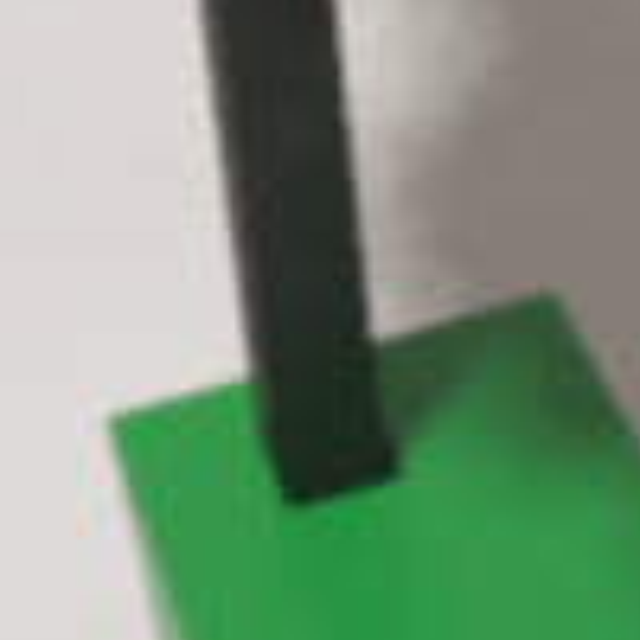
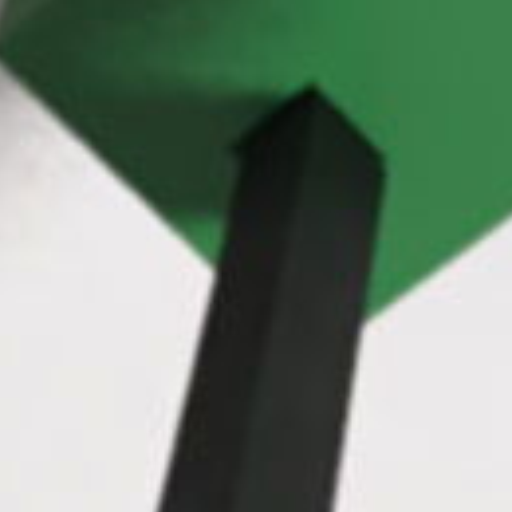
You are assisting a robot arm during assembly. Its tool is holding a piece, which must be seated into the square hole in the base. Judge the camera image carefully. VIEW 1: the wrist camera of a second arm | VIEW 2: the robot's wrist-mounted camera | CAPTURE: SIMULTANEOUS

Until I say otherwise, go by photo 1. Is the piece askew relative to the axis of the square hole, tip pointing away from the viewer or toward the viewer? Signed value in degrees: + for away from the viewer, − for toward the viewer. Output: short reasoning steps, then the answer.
Tip at [322, 457]
30 mm back along its center line: [274, 63]
If it were straight, that would be at [252, 68]
The difference has a component of 1.9 px away from the viewer
At about 8.99 px/mm, that's 1.9 / 8.99 = 0.2 mm
Its tail end leans asin(0.2 / 30) = 0° that way
Answer: 0
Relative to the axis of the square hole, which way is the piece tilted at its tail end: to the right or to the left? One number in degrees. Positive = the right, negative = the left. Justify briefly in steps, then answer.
Tip at [322, 457]
30 mm back along its center line: [274, 63]
If it were straight, that would be at [252, 68]
The difference has a component of 21.8 px to the right
At about 16.9 px/mm, that's 21.8 / 16.9 = 1.3 mm
Its tail end leans asin(1.3 / 30) = 2° that way, so its tip points to the left
Answer: 2
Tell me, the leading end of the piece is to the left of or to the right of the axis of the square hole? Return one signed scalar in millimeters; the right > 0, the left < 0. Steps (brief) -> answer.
Tip at [322, 457], square hole at [333, 457]
Gap along the axis ≈ 0.3 mm
Pushed straight in, it lands at [323, 460]
Its miss has a component of 11.1 px to the left
Scale that way ≈ 15.44 px/mm
Offset = 11.1 / 15.44 = 0.7 mm
Answer: -0.7
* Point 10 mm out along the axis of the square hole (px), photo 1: [311, 335]
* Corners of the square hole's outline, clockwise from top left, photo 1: [266, 439], [372, 409], [402, 475], [293, 506]
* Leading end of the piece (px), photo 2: [314, 163]
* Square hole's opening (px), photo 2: [307, 154]
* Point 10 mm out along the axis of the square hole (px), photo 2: [296, 234]
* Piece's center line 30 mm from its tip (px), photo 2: [264, 416]
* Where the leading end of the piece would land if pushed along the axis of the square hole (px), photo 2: [315, 161]
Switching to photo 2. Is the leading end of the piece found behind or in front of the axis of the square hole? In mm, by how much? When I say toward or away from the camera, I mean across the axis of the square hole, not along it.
Behind, 0.5 mm
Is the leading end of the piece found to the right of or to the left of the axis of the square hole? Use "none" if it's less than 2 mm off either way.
none
